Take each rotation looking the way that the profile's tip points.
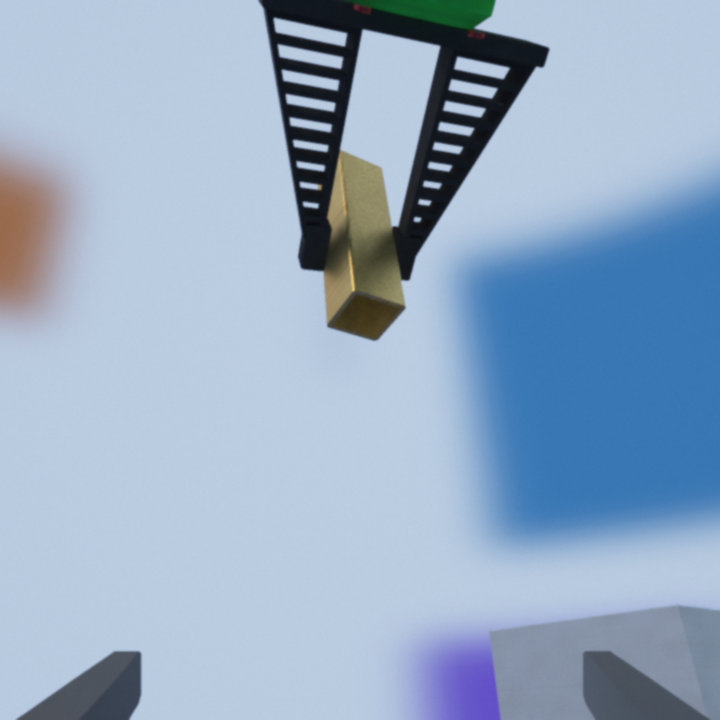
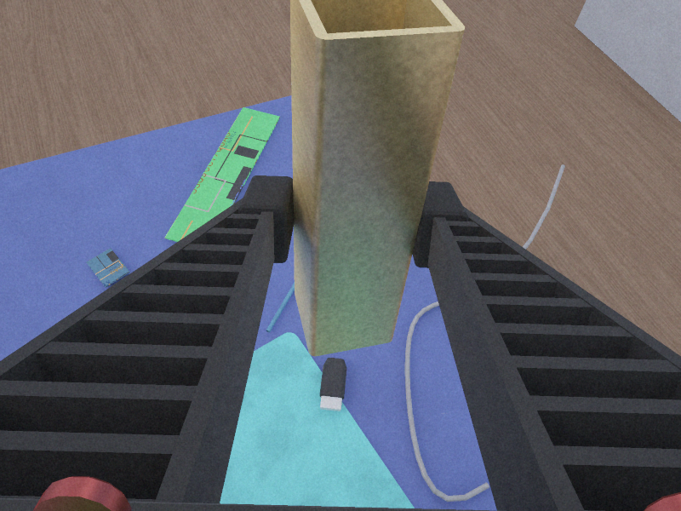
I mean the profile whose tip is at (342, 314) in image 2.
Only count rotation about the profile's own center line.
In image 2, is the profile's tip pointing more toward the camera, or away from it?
Away
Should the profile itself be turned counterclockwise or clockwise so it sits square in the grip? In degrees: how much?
14.8 degrees clockwise
